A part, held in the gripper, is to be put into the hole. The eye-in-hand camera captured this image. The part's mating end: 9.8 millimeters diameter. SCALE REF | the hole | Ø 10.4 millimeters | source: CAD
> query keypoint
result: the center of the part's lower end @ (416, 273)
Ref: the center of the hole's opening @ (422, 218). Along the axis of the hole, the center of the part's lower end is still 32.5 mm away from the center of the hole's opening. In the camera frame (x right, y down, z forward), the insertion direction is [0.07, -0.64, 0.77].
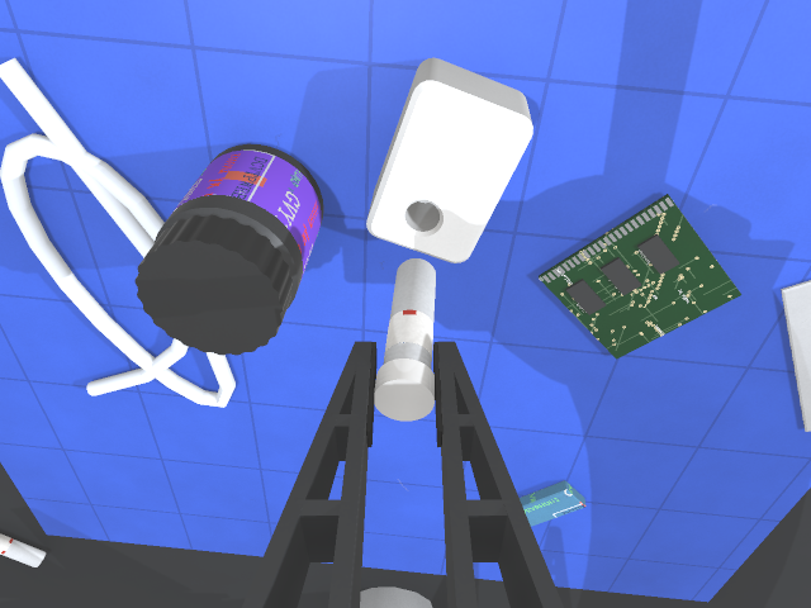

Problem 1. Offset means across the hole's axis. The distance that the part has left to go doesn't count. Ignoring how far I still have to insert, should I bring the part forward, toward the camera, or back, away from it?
I should bring it back.
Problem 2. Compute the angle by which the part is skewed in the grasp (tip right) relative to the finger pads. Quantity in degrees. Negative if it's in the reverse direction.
4
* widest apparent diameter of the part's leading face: 35 px
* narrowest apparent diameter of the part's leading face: 29 px
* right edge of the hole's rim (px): (439, 220)
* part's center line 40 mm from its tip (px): (404, 390)
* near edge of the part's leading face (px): (418, 258)
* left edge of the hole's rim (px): (404, 216)
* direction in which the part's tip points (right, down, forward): [0.07, -0.63, 0.78]
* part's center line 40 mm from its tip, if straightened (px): (404, 392)
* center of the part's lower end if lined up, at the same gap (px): (415, 284)
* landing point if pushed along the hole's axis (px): (423, 208)
